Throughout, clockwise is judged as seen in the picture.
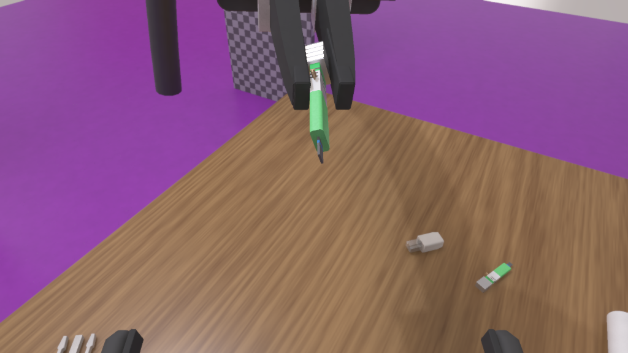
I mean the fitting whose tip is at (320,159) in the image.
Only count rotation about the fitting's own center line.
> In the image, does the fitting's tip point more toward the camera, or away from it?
Toward
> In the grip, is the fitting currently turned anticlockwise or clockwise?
Anticlockwise
